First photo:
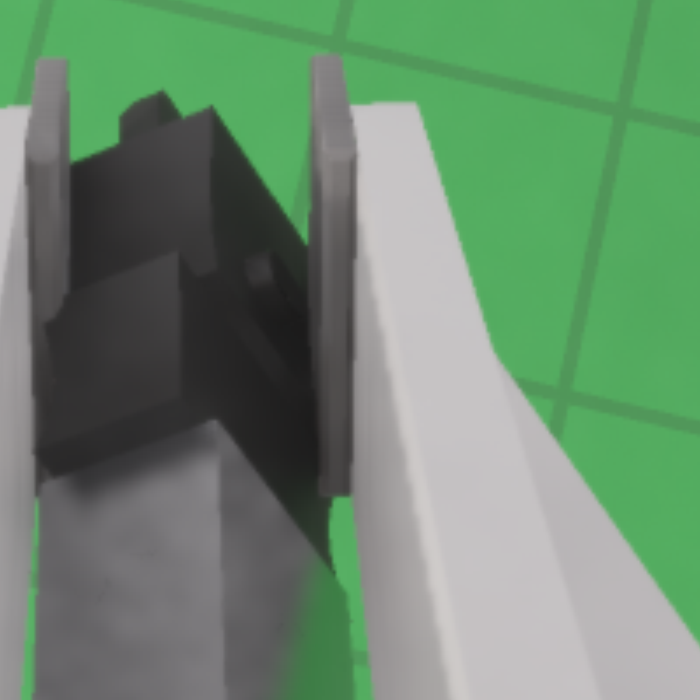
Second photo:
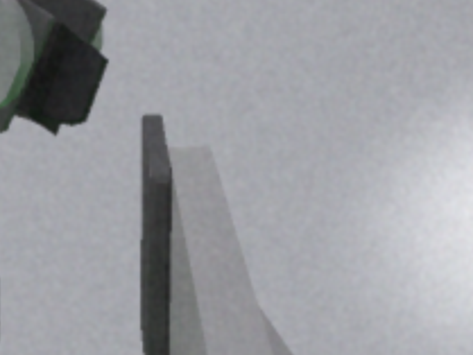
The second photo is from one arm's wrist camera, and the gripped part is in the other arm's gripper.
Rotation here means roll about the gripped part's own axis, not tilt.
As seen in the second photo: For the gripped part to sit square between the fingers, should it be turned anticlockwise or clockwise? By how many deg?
27.2 degrees anticlockwise
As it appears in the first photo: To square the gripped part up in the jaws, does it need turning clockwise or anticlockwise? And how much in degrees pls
27.2 degrees clockwise
